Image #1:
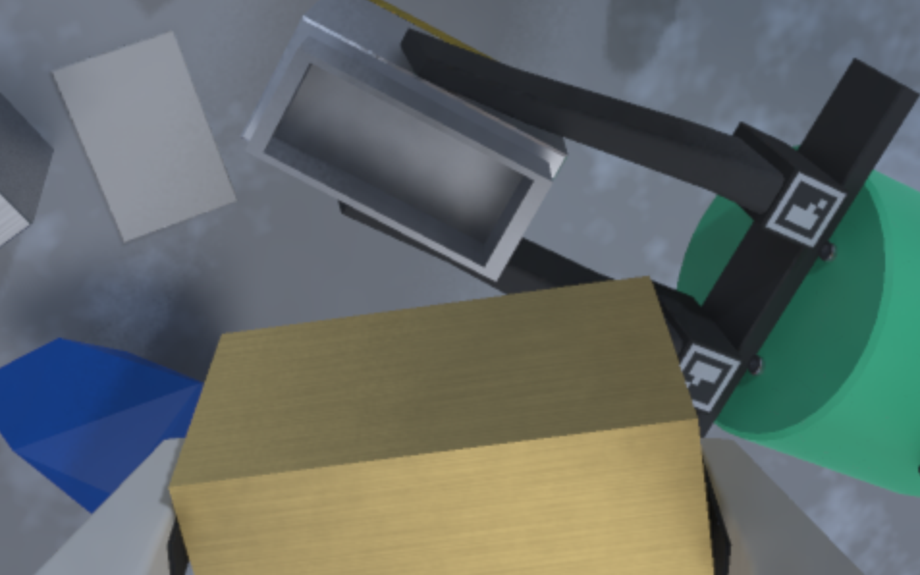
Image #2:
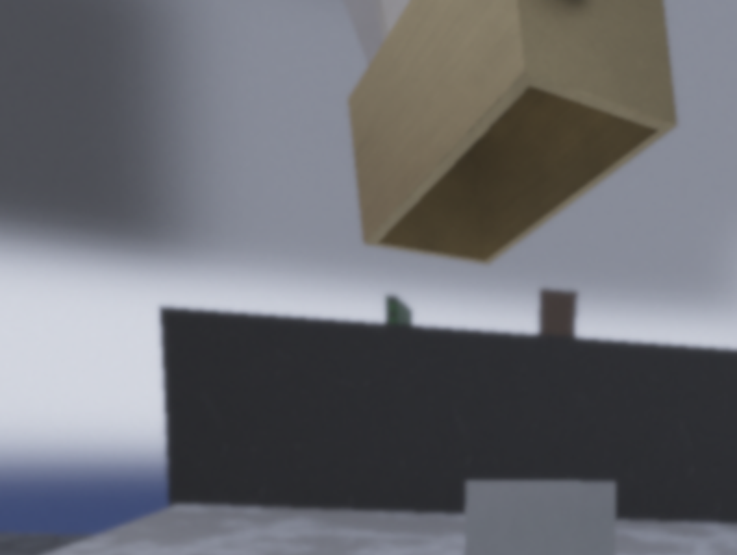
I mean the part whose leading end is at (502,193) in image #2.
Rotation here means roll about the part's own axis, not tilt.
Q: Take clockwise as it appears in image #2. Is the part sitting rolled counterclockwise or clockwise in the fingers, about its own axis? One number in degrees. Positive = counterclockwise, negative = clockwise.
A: -9
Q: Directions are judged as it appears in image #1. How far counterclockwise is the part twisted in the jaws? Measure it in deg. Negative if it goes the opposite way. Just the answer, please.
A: +9
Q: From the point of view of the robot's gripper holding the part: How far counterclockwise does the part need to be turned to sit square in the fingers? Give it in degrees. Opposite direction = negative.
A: -9
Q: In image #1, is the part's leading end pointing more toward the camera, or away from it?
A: away
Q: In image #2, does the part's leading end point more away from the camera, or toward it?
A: toward
